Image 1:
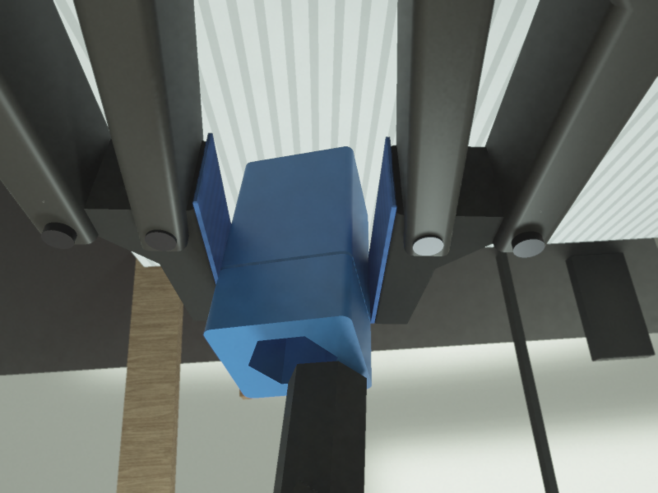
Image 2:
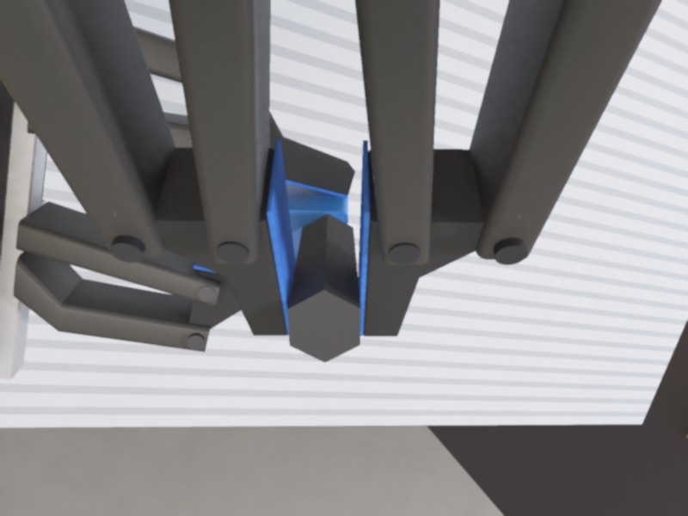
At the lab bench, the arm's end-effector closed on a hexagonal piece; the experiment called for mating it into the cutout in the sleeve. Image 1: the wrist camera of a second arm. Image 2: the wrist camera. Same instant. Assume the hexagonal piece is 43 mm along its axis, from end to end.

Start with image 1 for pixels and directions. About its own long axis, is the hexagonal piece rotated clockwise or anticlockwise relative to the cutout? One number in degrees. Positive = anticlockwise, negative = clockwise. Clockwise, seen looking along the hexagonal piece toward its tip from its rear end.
1.8

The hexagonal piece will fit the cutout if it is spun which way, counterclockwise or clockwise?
clockwise

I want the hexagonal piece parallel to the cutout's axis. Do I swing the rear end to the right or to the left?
right

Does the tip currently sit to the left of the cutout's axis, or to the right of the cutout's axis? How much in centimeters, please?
right, 0.62 cm

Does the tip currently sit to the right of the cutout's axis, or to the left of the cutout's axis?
right

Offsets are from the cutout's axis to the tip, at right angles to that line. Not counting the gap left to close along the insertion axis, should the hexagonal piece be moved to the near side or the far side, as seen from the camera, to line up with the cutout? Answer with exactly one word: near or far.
near

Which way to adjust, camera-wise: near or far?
Near.

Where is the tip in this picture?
[326, 380]

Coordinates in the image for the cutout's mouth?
[292, 361]

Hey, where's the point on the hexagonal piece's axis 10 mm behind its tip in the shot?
[322, 436]

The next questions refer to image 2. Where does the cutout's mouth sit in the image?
[302, 257]

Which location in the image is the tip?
[327, 241]

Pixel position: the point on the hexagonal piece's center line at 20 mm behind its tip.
[326, 274]

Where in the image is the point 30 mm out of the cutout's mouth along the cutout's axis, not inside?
[290, 309]

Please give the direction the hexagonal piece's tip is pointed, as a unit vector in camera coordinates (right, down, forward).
[-0.01, -0.39, 0.92]

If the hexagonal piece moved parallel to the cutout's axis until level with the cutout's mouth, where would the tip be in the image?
[328, 240]

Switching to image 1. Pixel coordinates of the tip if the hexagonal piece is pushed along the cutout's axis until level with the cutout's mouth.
[326, 378]

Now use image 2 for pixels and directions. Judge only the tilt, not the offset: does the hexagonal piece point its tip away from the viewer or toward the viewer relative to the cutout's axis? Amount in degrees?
toward, 2.0°

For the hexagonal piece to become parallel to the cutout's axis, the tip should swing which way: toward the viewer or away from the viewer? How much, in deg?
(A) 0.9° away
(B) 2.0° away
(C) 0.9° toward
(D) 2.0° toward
B
